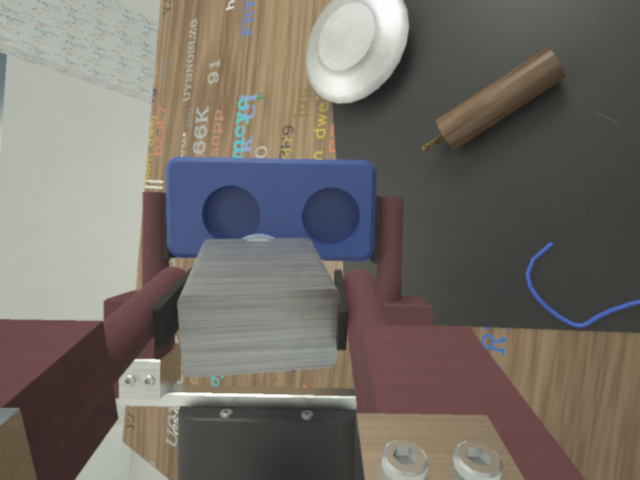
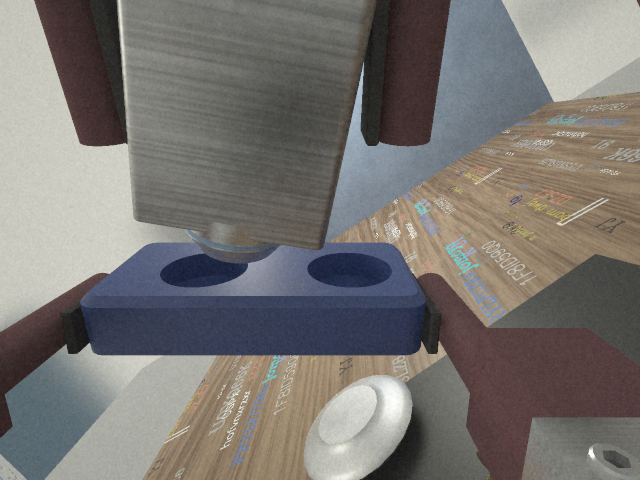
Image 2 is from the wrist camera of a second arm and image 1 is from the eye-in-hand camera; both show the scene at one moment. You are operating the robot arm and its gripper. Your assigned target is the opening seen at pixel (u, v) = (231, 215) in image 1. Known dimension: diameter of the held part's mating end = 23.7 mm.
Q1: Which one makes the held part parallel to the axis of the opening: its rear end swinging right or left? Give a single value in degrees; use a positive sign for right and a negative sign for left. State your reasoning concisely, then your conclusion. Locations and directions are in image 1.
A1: Tip at (258, 260)
50 mm back along its center line: (261, 324)
If it were straight, that would be at (225, 291)
The difference has a component of 34.3 px right
At about 3.95 px/mm, that's 34.3 / 3.95 = 8.7 mm
Its rear end leans asin(8.7 / 50) = 10° that way, so its tip points left
Final answer: -10

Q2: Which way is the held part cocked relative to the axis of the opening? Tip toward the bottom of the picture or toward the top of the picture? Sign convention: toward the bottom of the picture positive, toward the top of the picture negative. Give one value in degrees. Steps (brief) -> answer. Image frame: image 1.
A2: Tip at (258, 260)
50 mm back along its center line: (261, 324)
If it were straight, that would be at (225, 291)
The difference has a component of 34.6 px toward the bottom of the picture
At about 3.86 px/mm, that's 34.6 / 3.86 = 9.0 mm
Its rear end leans asin(9.0 / 50) = 10° that way, so its tip points toward the top of the picture
Final answer: -10

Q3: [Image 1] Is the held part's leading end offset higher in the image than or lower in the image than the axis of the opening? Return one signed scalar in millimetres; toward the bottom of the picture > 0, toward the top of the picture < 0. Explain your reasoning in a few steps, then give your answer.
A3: Tip at (258, 260), opening at (231, 215)
Gap along the axis ≈ 14.2 mm
Pushed straight in, it lands at (264, 255)
Its miss has a component of 40.6 px toward the bottom of the picture
Scale that way ≈ 2.39 px/mm
Offset = 40.6 / 2.39 = 17.0 mm
Final answer: 17.0
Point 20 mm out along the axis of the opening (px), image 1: (218, 216)
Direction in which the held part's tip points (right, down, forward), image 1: [-0.17, -0.27, 0.95]
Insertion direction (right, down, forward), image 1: [0.00, -0.10, 0.99]
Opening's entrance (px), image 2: (205, 268)
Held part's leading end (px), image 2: (237, 241)
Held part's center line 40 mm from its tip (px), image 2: (252, 54)
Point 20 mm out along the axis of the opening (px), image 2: (197, 200)
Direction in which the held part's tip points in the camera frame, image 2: [-0.18, 0.85, 0.49]
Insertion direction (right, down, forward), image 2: [0.00, 0.94, 0.34]
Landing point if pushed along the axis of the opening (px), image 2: (241, 296)
